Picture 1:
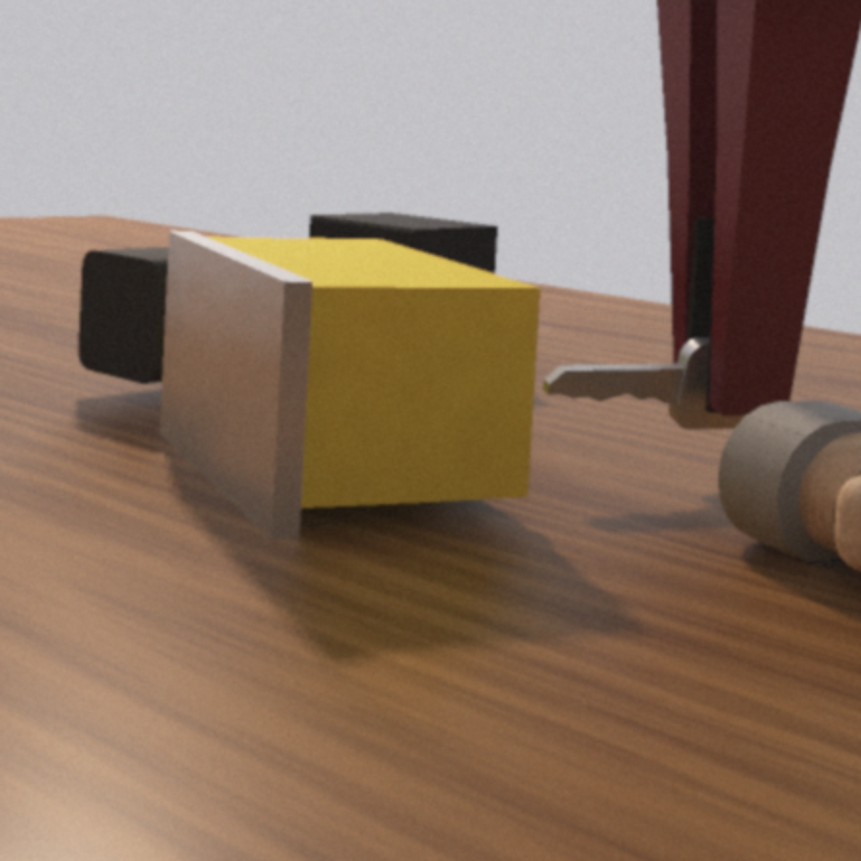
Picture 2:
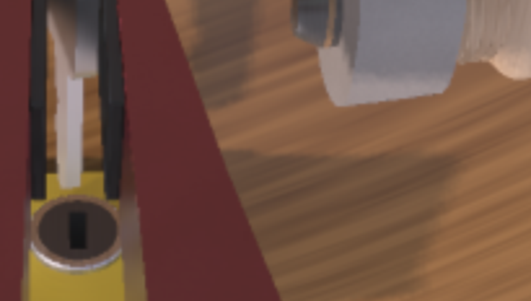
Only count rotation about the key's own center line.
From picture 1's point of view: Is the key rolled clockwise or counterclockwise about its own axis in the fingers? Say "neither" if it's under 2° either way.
clockwise
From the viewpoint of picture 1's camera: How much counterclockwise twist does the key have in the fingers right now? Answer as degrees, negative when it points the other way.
-15
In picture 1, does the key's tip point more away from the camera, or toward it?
toward
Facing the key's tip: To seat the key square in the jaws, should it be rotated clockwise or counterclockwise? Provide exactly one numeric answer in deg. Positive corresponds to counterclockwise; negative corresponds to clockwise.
15
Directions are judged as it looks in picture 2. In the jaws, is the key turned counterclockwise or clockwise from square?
counterclockwise
